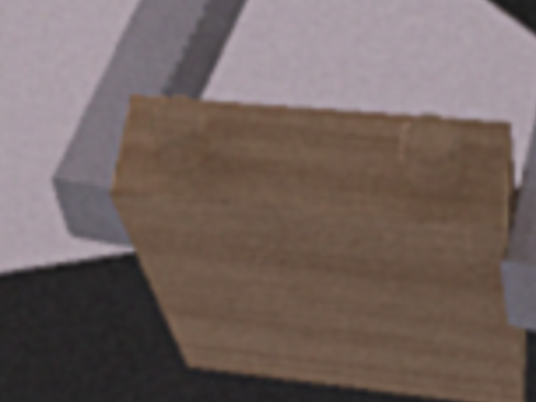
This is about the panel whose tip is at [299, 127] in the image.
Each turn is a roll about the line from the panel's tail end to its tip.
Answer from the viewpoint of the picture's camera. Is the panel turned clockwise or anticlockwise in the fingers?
anticlockwise
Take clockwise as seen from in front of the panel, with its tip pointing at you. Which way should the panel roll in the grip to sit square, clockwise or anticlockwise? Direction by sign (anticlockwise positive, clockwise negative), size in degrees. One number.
-7
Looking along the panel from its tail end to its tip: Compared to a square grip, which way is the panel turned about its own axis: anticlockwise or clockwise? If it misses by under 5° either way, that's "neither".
clockwise
